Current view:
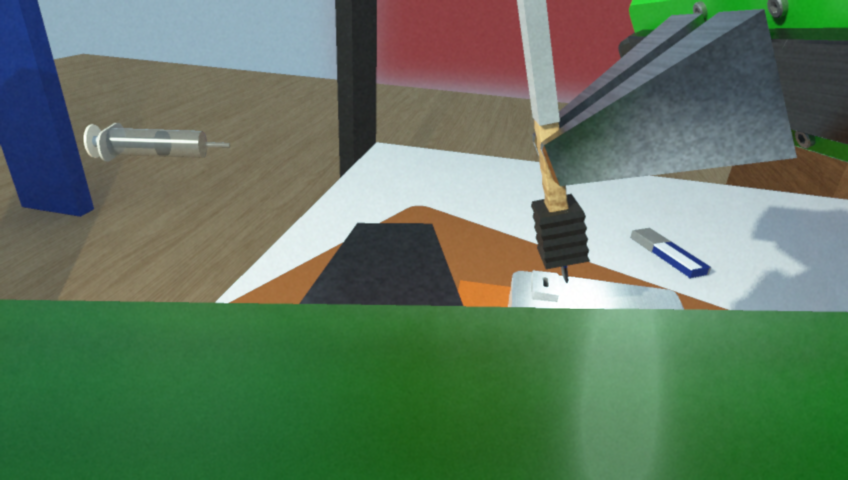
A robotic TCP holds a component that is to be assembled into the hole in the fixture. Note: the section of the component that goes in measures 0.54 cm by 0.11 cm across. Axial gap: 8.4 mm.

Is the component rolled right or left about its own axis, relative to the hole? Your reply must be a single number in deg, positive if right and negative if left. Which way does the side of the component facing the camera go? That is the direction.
9
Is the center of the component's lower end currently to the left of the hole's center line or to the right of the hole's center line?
right
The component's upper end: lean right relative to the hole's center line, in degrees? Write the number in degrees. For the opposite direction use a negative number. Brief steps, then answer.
Lower end at (565, 280)
50 mm back along its center line: (544, 113)
If it were straight, that would be at (601, 111)
The difference has a component of 55.1 px left
At about 4.06 px/mm, that's 55.1 / 4.06 = 13.6 mm
Its upper end leans asin(13.6 / 50) = 16° that way, so its lower end points right
Answer: -16
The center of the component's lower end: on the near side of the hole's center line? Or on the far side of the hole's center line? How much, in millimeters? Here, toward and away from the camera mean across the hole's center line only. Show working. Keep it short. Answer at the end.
Lower end at (565, 280), hole at (545, 282)
Gap along the axis ≈ 8.4 mm
Pushed straight in, it lands at (560, 303)
Its miss has a component of 17.8 px to the near side
Scale that way ≈ 1.71 px/mm
Offset = 17.8 / 1.71 = 10.4 mm
Answer: near side, 10.4 mm
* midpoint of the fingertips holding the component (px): (543, 160)
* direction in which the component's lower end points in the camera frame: [0.21, 0.89, 0.40]
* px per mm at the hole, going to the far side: 1.6
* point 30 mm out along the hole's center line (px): (562, 196)
